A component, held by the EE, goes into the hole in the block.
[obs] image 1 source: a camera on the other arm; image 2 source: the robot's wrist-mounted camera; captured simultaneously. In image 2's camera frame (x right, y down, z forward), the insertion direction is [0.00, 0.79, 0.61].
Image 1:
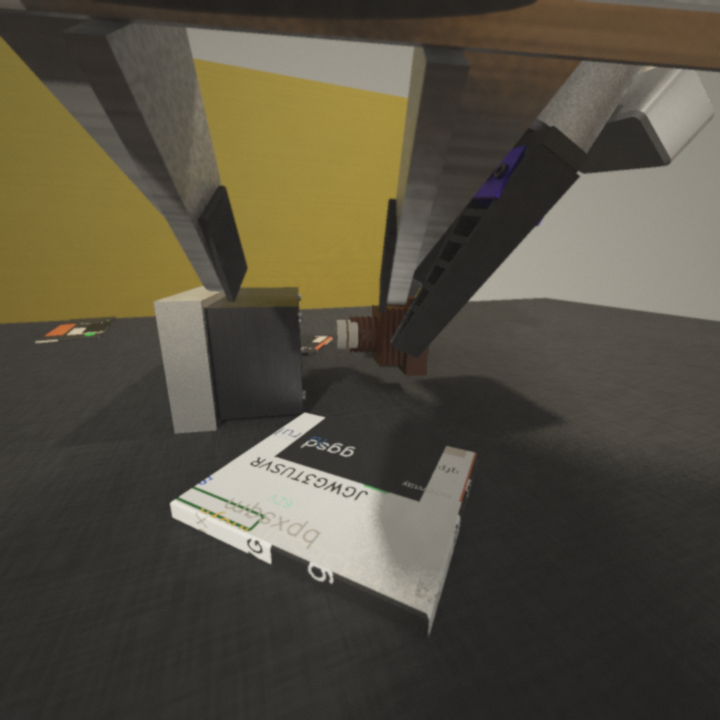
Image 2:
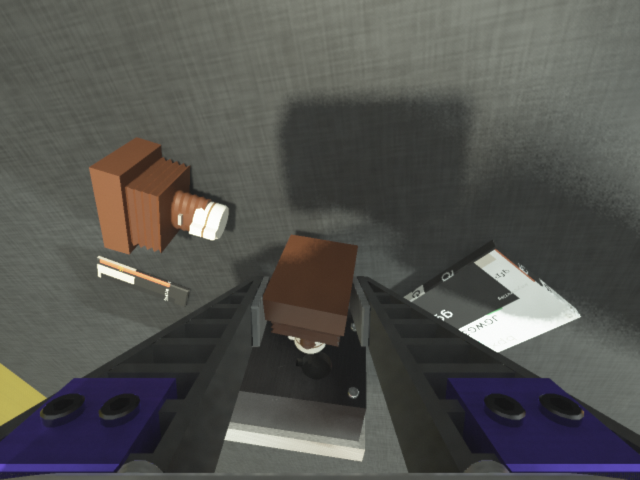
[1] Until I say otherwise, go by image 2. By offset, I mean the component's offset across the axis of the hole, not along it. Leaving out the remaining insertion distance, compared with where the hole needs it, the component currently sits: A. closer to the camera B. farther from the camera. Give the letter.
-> B
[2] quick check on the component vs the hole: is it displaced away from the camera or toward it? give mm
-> away from the camera, 1 mm
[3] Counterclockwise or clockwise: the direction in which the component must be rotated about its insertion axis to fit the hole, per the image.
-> counterclockwise
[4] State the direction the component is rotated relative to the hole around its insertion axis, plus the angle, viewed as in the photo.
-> clockwise, 4.6°
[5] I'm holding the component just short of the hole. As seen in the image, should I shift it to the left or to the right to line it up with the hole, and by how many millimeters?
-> To the right, 3 mm
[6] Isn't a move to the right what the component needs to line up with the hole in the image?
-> Yes
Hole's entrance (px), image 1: (299, 335)
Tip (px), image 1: (336, 334)
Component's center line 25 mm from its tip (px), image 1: (389, 334)
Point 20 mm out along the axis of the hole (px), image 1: (343, 333)
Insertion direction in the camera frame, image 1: [-0.98, 0.04, -0.18]
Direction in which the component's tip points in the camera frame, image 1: [-0.99, 0.02, -0.15]
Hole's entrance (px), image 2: (316, 364)
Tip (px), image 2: (310, 339)
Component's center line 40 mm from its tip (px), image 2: (314, 269)
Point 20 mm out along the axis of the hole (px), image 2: (316, 338)
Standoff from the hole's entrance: 17 mm
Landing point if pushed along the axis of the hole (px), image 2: (310, 362)
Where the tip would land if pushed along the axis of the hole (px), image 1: (300, 335)
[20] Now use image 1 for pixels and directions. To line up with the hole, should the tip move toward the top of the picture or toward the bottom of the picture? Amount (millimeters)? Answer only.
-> 0 mm
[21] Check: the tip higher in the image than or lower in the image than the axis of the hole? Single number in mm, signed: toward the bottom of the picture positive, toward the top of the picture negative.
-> 0
